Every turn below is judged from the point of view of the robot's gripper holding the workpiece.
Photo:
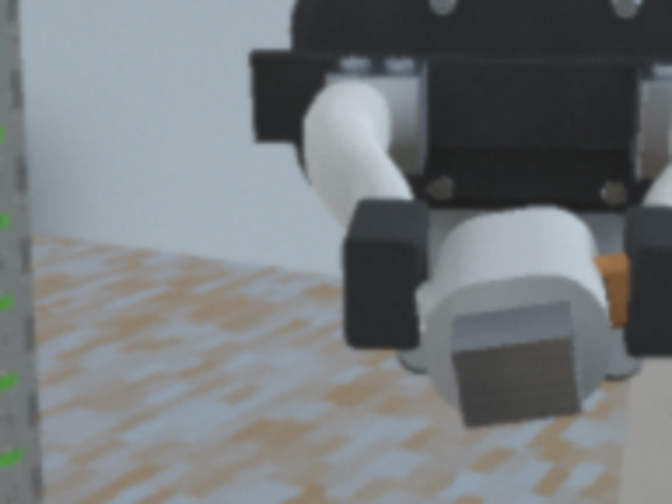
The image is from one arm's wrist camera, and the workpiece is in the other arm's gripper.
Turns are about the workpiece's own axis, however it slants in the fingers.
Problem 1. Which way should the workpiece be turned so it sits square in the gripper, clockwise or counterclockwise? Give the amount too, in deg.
Counterclockwise, 9.9°
